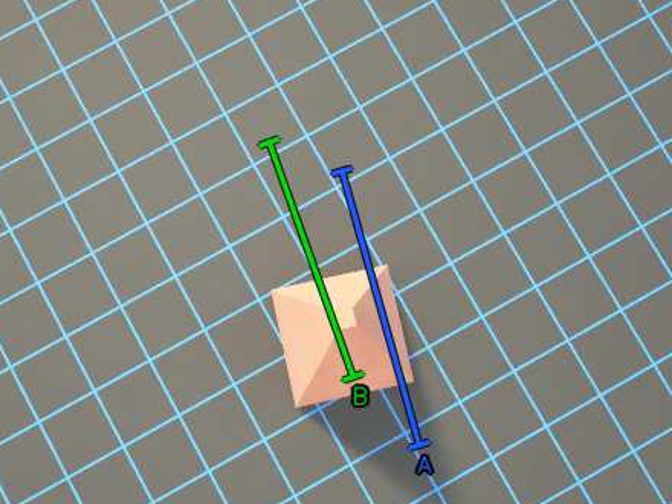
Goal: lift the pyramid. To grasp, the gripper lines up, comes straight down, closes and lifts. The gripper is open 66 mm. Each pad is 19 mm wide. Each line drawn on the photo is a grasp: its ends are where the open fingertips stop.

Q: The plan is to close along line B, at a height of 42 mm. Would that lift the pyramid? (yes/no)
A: yes
